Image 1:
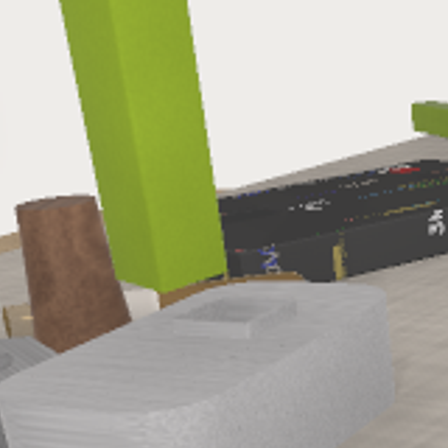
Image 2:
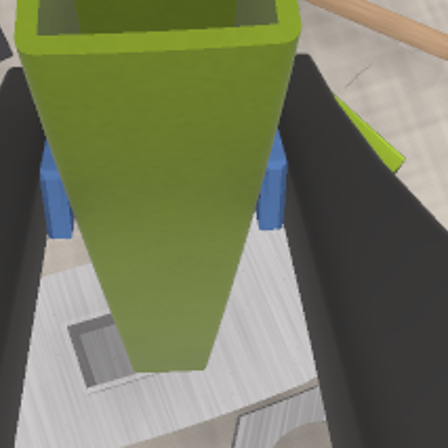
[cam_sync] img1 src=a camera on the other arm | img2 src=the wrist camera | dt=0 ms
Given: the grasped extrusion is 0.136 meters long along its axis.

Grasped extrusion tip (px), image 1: (171, 274)
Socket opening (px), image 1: (234, 309)
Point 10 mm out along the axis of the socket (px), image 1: (226, 256)
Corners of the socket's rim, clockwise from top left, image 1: (178, 318), (224, 297), (289, 300), (246, 322)
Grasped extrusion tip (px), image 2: (169, 338)
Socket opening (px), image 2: (110, 347)
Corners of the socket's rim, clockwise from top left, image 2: (66, 326), (132, 306), (154, 367), (86, 388)
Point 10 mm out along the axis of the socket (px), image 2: (104, 343)
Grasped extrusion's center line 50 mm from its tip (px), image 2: (167, 288)
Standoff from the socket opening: 10 mm
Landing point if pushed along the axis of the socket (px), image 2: (171, 342)
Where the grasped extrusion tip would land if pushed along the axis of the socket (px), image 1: (181, 327)
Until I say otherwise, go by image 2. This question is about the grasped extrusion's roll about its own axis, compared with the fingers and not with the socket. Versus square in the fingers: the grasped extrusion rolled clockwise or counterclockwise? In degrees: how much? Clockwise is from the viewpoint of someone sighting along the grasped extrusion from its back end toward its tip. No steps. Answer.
0°
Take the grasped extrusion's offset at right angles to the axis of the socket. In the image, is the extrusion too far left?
No
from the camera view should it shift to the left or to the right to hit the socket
to the left
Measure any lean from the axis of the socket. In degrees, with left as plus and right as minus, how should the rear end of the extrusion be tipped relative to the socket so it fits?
+2°
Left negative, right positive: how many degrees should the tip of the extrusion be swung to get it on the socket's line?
2°
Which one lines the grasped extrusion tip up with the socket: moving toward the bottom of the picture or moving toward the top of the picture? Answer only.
Down
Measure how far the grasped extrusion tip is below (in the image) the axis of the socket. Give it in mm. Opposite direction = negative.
-1
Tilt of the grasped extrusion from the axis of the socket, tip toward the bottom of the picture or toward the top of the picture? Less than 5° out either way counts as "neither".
neither
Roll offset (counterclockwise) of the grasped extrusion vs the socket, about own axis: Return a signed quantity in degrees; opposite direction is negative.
-17
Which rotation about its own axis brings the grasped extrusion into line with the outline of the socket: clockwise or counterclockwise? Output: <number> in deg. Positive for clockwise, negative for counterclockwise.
-17
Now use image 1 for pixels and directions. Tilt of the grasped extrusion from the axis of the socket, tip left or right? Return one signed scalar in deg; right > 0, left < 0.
0
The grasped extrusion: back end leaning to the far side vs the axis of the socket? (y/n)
No
